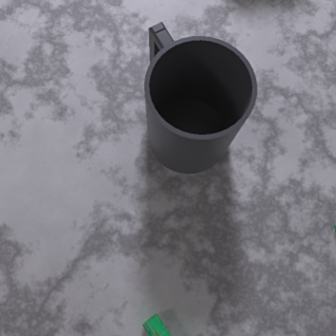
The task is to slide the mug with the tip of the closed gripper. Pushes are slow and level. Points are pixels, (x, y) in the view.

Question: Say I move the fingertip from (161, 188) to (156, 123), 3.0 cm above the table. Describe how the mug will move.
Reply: It slides, and turns clockwise by about 25° (seen from above).
